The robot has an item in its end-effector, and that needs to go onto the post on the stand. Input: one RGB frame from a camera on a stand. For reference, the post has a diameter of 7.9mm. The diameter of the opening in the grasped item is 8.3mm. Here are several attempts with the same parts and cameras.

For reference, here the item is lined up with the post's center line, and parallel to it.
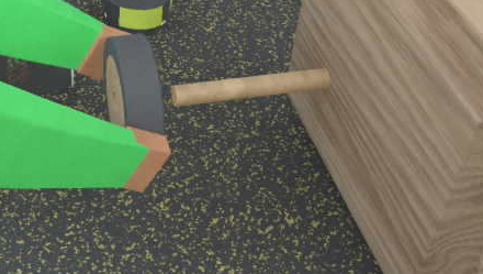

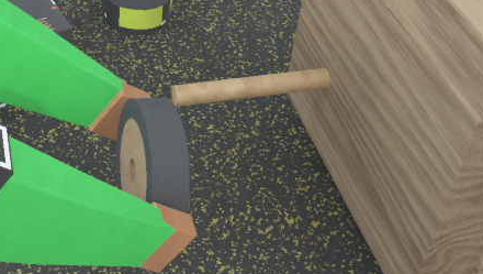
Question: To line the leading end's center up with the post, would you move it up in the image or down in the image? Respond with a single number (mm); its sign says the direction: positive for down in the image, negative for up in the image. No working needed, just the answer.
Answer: -25

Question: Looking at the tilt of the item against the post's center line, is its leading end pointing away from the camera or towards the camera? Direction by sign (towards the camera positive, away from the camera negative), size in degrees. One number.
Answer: -5

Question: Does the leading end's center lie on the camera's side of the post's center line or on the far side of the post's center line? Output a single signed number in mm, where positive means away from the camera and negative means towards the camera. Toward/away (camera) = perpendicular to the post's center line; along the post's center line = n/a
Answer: -17

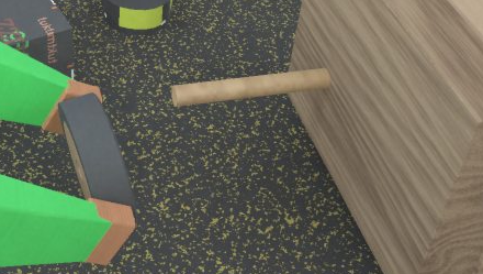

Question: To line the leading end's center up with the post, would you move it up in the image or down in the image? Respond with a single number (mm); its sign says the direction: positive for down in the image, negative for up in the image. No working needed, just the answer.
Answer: -19

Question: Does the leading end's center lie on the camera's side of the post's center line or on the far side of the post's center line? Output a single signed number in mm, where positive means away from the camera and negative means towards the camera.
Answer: -10

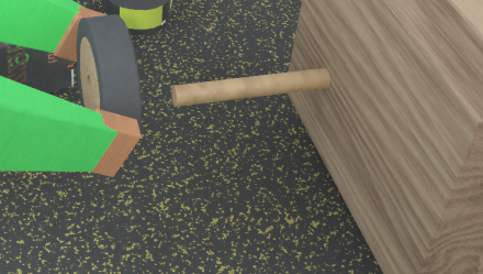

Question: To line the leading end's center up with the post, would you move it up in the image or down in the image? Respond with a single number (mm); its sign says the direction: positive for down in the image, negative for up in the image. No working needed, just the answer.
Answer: 7

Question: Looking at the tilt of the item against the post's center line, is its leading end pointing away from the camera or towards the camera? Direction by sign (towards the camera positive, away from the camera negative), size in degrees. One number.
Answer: -2

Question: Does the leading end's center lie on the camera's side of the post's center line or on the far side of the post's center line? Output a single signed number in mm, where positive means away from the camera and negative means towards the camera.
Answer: -7
